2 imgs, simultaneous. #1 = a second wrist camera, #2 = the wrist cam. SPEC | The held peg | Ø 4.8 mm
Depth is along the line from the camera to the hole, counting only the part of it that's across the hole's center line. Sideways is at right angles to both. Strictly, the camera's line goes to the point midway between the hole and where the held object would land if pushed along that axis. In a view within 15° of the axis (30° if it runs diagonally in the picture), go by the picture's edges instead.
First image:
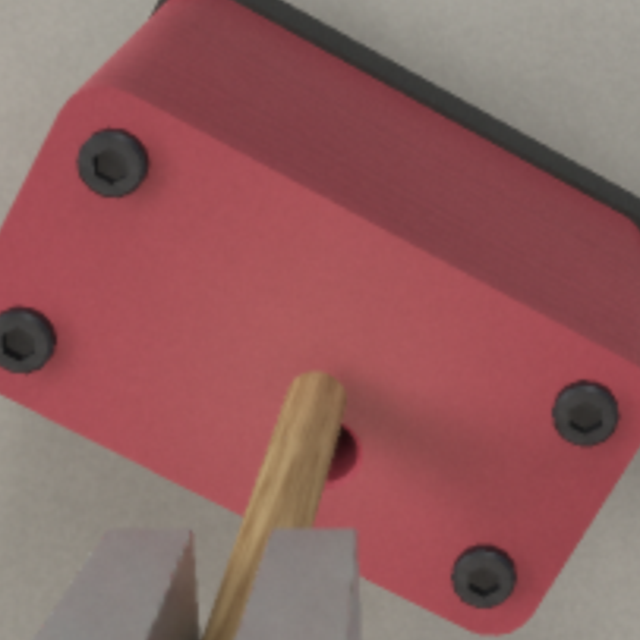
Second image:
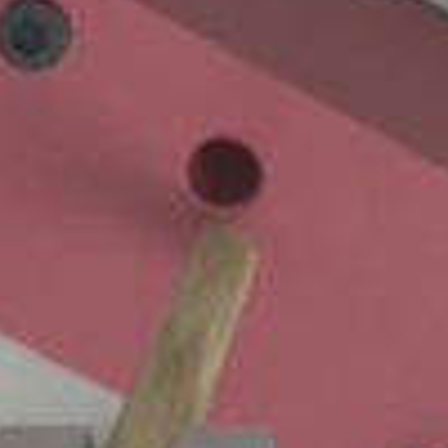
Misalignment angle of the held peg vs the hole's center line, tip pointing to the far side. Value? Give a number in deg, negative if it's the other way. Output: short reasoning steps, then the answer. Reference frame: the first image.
Tip at [316, 399]
20 mm back along its center line: [282, 509]
If it were straight, that would be at [282, 502]
The difference has a component of 6.7 px to the far side
At about 12.6 px/mm, that's 6.7 / 12.6 = 0.5 mm
Its rear end leans asin(0.5 / 20) = 1° that way, so its tip points to the near side
Final answer: -1
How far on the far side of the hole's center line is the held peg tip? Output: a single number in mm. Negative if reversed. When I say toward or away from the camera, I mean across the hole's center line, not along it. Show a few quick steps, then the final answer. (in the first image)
The first image: tip at [316, 399], hole at [324, 453]
The second image: tip at [223, 254], hole at [222, 174]
Let g be the gap along the axis, d the offset away from the first image's camera, and s the offset to the right in the first image
s ≈ -1.9 mm
In the first image it looks -4.1 mm out along the axis: 0.41 g + 0.91 d + 0.01 s = -4.1
In the second image it looks 5.4 mm out along the axis: 0.34 g - 0.94 d + 0.07 s = 5.4
Solving: g = 1.7 mm, d = -5.3 mm
Final answer: -5.3
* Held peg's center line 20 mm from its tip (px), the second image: [185, 353]
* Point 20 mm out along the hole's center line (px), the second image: [183, 271]
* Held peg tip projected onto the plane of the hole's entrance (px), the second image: [226, 246]
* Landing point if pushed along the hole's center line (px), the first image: [319, 390]
